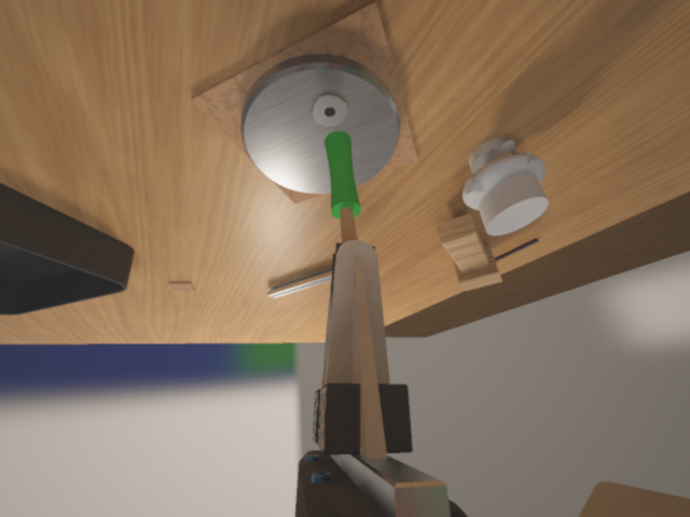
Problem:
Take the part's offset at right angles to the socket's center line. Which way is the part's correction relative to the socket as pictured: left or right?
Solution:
Left
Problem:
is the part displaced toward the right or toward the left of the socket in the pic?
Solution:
toward the right
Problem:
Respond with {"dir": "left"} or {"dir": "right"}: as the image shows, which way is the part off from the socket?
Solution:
{"dir": "right"}
